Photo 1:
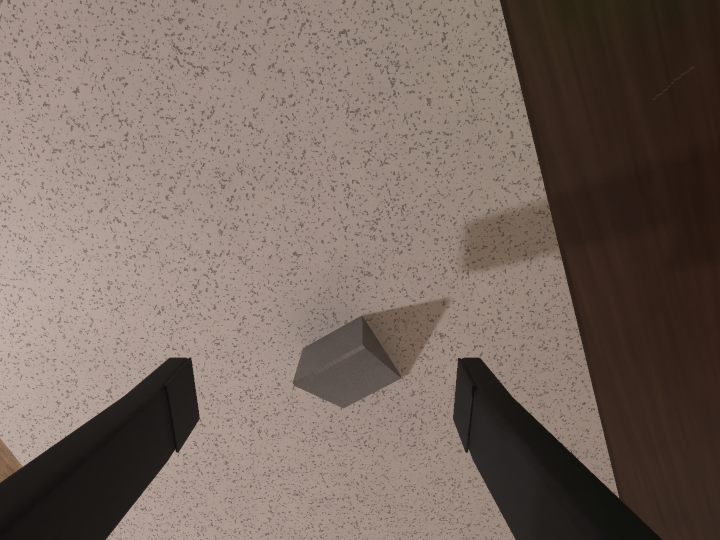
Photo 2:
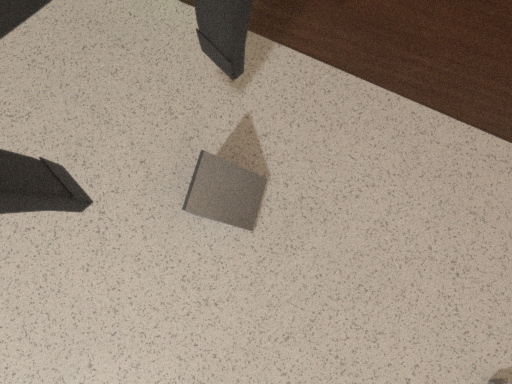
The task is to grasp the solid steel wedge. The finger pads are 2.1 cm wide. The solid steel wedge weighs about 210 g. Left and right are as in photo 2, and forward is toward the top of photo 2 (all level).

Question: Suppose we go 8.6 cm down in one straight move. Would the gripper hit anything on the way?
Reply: Yes.
